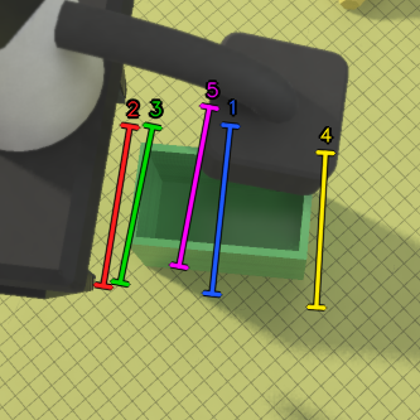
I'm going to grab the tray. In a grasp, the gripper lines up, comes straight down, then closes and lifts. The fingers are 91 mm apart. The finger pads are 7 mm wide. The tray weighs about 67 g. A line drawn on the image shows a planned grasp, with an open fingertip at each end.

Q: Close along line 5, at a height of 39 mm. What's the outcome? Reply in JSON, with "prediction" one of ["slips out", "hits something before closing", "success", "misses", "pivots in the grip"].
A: {"prediction": "success"}
